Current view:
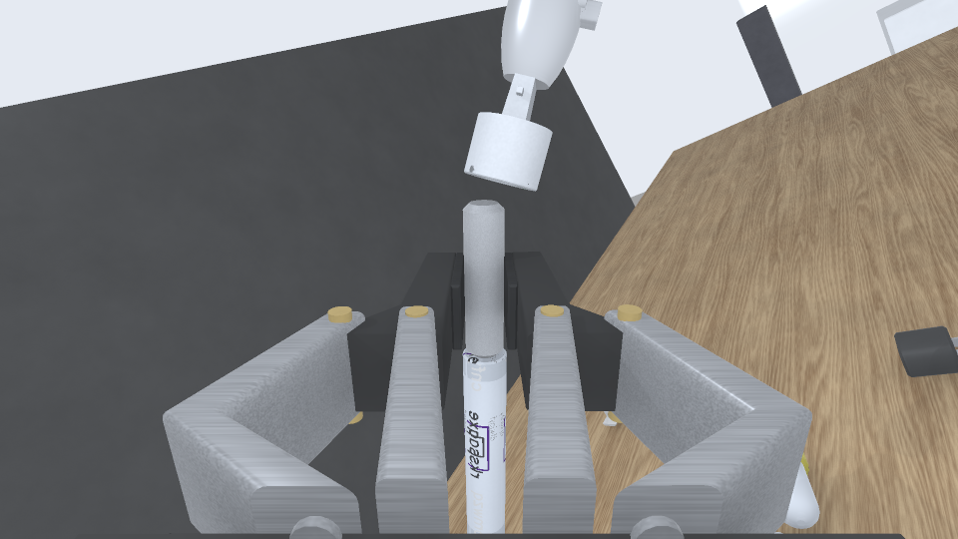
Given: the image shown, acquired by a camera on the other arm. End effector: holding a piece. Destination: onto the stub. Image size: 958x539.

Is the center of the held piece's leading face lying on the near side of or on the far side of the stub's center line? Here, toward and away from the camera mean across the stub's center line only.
far side

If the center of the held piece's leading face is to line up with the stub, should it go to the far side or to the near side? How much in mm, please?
3.9 mm to the near side

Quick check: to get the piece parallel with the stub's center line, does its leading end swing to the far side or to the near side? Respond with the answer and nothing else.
far side

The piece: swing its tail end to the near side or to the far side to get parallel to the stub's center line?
near side

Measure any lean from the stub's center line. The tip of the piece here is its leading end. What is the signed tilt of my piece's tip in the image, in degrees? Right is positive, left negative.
-15°

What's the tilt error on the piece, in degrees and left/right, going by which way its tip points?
15° left

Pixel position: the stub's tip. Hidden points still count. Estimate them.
(483, 202)

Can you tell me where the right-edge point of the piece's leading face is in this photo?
(536, 191)

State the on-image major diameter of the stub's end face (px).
29

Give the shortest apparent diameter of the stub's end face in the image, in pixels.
6

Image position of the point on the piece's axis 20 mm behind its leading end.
(519, 109)

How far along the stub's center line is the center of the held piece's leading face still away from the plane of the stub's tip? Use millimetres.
5.0 mm

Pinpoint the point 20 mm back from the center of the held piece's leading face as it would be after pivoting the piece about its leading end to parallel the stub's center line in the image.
(500, 106)

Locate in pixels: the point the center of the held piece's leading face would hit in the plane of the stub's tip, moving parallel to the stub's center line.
(500, 199)
